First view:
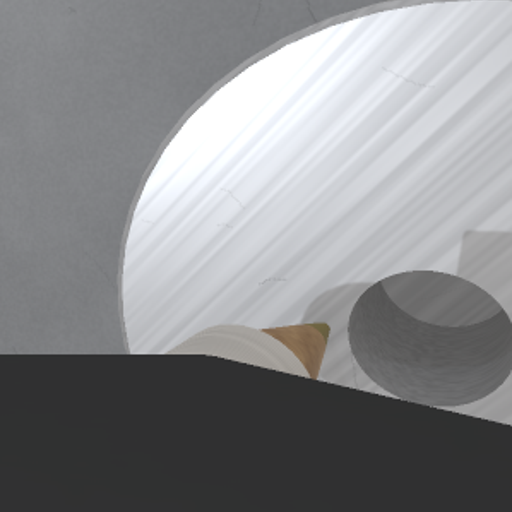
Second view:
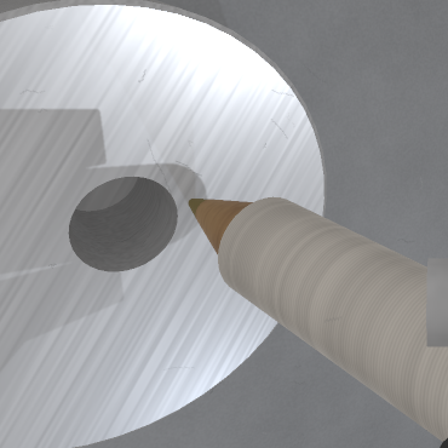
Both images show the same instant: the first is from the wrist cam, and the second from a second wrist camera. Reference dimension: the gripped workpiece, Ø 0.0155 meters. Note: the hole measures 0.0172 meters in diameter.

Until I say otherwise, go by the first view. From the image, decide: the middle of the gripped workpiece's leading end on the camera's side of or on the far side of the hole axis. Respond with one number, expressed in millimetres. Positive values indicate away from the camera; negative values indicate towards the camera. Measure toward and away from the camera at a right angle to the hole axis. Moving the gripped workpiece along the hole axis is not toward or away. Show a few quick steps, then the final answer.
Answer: The first view: leading end at [323, 328], hole at [428, 339]
The second view: leading end at [192, 202], hole at [125, 224]
Let g be the gap along the axis, d the offset away from the first view's camera, and s the offset to the right in the first view
s ≈ -10.8 mm
In the first view it looks 2.0 mm out along the axis: 0.33 g + 0.94 d + 0.11 s = 2.0
In the second view it looks 2.3 mm out along the axis: 0.41 g - 0.79 d - 0.45 s = 2.3
Solving: g = 0.2 mm, d = 3.3 mm
=> +3.3
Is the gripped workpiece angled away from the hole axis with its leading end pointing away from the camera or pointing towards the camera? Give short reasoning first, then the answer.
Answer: Leading end at [323, 328]
10 mm back along its center line: [294, 351]
If it were straight, that would be at [309, 354]
The difference has a component of 3.5 px away from the camera
At about 7.67 px/mm, that's 3.5 / 7.67 = 0.5 mm
Its rear end leans asin(0.5 / 10) = 3° that way, so its leading end points towards the camera
=> Towards
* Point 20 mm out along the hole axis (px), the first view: [413, 400]
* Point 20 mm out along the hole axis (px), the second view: [153, 271]
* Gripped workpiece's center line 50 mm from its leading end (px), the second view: [365, 305]
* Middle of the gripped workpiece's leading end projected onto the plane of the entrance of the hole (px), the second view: [191, 202]
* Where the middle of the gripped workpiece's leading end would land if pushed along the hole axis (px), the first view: [324, 327]
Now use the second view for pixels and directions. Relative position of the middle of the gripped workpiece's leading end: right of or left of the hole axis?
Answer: Right
